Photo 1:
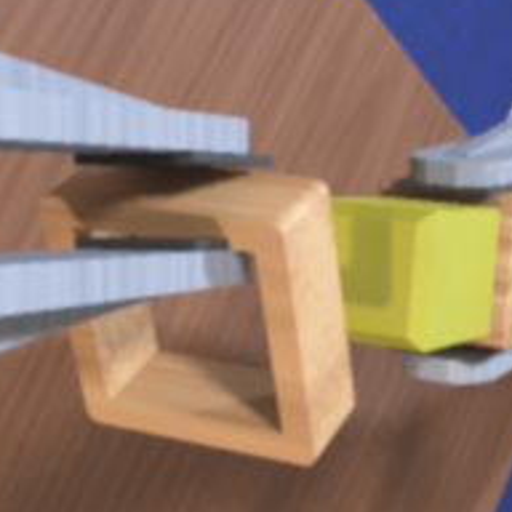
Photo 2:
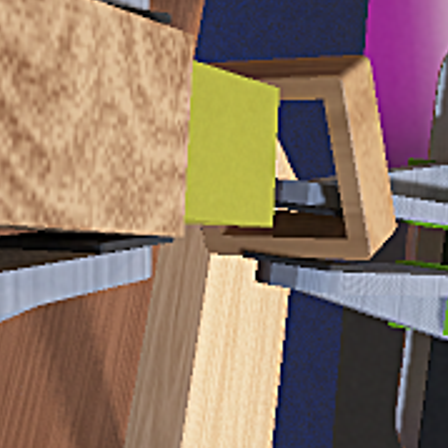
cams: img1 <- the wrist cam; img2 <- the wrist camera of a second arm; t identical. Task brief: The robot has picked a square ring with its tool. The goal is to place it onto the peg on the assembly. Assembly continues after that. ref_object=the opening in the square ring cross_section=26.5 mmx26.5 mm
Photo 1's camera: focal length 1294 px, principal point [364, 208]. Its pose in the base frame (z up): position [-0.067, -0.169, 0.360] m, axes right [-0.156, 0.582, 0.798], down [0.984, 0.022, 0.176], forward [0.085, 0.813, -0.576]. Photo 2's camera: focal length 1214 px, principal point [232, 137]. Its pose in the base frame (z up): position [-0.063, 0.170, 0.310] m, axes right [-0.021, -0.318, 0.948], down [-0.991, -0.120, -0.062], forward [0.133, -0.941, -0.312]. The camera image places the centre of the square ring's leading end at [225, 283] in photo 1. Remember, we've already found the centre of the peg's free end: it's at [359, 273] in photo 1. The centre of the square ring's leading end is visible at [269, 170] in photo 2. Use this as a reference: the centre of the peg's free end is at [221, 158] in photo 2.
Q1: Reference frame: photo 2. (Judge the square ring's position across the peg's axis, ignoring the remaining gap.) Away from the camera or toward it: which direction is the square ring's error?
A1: Away from the camera.
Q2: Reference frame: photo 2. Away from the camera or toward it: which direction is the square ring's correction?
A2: Toward the camera.
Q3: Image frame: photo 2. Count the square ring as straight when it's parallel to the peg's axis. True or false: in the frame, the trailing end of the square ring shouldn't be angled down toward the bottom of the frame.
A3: False
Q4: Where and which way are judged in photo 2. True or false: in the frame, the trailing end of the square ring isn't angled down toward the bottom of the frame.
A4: True
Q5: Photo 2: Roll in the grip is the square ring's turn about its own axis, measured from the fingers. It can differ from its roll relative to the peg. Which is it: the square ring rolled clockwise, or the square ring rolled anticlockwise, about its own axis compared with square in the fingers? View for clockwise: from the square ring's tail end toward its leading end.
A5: clockwise
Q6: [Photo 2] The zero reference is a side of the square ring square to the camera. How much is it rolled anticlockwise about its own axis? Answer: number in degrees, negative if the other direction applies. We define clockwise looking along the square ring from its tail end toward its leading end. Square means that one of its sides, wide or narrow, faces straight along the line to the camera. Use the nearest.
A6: +33.7
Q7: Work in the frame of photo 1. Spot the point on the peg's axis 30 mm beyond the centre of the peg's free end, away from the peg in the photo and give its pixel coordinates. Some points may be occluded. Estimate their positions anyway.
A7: [258, 286]
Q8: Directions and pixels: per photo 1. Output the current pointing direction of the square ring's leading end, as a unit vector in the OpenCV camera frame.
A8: [0.40, -0.45, 0.80]
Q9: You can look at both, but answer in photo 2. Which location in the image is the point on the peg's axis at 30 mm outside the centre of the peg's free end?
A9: [301, 173]
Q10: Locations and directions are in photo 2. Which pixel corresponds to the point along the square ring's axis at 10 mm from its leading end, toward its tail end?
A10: [293, 151]
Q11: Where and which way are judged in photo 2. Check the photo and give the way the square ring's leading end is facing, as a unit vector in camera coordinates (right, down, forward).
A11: [-0.47, 0.34, -0.81]
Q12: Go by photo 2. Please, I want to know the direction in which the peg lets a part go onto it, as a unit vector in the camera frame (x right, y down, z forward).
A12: [-0.48, -0.11, -0.87]
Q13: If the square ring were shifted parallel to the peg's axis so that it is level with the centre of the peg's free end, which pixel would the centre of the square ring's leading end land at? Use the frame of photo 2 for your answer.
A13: [189, 155]
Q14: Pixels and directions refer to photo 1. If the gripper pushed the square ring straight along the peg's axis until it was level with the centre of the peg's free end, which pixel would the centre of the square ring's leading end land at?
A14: [325, 271]
